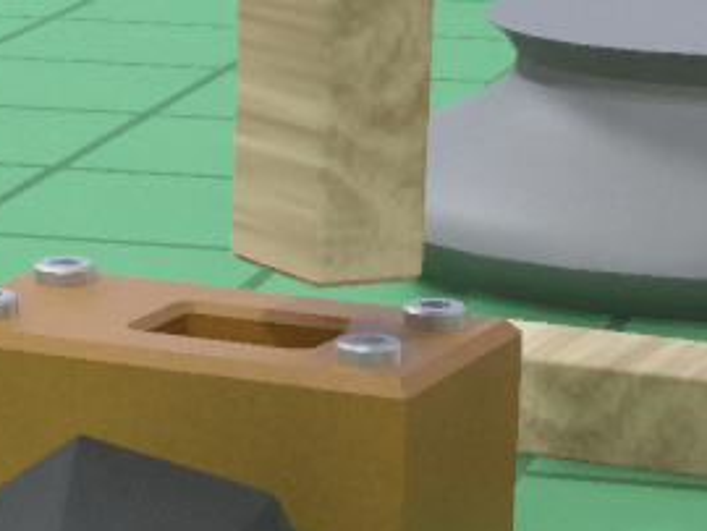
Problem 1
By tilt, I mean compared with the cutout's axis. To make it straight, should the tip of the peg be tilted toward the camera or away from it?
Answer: The tip should be tilted 2° away from the camera.
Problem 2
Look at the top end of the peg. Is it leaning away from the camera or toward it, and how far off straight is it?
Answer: Away from the camera, 2 degrees
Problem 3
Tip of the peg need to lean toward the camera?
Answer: No
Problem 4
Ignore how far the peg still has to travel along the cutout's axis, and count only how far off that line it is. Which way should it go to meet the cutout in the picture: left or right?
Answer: Left
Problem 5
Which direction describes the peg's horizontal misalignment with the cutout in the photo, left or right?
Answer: Right
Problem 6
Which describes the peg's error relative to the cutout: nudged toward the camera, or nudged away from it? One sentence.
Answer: It's nudged toward the camera.
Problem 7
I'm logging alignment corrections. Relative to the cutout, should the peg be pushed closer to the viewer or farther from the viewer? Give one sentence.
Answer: It should be pushed farther from the viewer.
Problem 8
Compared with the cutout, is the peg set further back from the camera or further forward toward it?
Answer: Further forward
